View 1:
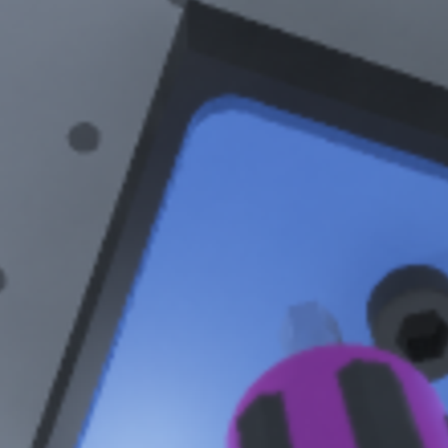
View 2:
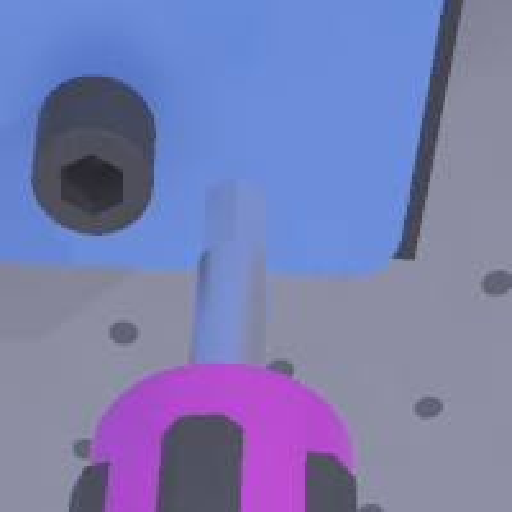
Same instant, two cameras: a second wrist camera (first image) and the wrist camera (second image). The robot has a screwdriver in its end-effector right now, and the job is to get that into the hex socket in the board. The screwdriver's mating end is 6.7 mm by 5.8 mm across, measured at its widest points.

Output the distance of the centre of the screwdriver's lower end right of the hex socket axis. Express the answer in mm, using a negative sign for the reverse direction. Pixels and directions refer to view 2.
14.0
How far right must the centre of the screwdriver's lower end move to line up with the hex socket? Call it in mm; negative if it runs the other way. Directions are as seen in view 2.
-14.0
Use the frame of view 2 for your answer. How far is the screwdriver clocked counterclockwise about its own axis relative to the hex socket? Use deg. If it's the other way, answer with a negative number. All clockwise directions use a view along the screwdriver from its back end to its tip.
2
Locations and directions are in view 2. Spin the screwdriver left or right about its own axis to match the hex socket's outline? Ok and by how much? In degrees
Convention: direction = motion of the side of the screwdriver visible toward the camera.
Right, 2 degrees
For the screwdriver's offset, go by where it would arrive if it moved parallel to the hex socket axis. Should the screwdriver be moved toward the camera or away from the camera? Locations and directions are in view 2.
away from the camera
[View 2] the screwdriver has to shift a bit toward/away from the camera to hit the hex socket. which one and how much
away, 1.9 mm
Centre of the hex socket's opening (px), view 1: (423, 336)
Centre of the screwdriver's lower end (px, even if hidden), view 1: (307, 325)
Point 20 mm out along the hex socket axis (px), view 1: (445, 400)
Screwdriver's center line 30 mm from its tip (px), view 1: (334, 431)
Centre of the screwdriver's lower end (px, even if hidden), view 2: (236, 204)
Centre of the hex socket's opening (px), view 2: (92, 185)
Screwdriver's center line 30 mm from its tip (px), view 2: (224, 425)
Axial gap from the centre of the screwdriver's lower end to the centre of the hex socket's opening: 4.2 mm
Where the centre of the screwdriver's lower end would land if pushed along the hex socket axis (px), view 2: (236, 177)
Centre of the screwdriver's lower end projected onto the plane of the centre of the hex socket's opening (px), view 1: (305, 313)
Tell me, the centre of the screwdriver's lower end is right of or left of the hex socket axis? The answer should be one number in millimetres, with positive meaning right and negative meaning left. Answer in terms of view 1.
-12.6
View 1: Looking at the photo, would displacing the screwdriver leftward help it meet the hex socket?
No
